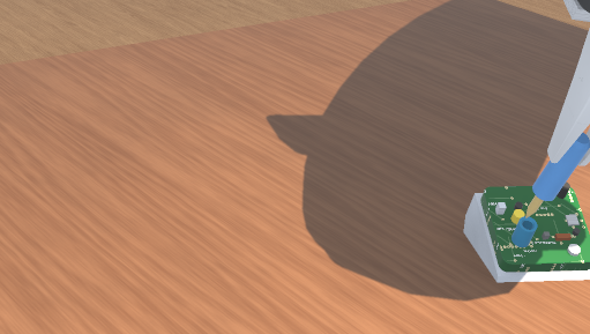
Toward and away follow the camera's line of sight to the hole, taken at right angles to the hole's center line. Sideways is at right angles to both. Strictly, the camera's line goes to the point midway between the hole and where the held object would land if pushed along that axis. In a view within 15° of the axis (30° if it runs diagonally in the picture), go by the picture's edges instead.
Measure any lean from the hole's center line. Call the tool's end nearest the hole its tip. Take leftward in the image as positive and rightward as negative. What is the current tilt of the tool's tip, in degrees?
6°

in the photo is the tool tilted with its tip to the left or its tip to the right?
left

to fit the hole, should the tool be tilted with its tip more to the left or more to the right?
right

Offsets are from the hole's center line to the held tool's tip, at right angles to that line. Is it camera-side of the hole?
No.

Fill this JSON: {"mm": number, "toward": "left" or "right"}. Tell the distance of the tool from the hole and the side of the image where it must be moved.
{"mm": 2.4, "toward": "right"}

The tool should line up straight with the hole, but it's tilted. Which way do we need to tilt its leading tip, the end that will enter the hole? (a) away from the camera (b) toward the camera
a

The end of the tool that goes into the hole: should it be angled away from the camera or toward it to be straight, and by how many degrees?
Away from the camera, 8°

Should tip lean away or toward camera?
away
